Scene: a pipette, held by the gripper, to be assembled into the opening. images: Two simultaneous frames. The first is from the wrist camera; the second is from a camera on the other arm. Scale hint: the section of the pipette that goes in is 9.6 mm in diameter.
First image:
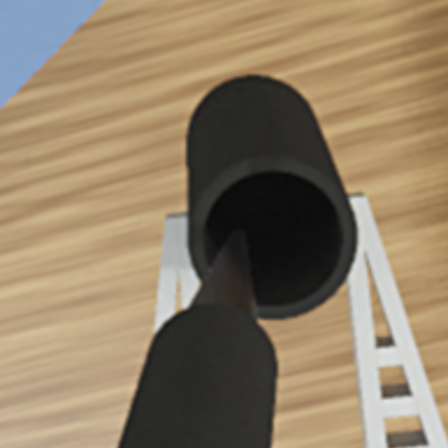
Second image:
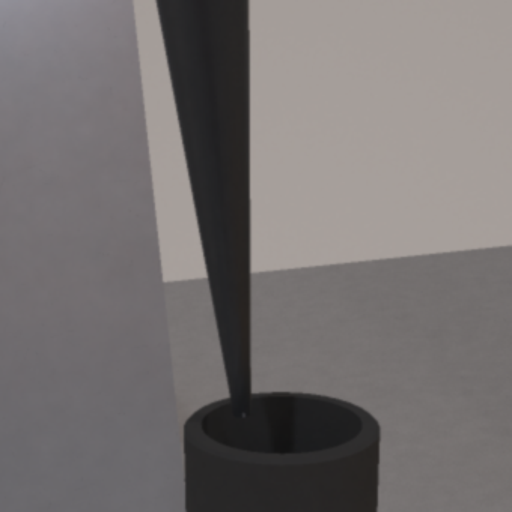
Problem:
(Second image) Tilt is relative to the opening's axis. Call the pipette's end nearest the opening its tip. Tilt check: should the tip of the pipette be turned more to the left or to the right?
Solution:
left

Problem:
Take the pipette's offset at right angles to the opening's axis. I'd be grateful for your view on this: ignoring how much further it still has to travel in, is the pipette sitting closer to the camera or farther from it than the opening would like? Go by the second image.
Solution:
farther

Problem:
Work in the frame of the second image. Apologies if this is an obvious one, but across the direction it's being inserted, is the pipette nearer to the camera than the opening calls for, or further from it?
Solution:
further

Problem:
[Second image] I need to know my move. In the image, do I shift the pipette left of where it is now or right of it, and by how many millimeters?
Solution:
Right of it, 4 mm

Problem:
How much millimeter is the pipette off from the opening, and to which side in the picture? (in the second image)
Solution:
4 mm to the left

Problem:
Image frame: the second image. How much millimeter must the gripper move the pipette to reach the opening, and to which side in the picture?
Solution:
4 mm to the right
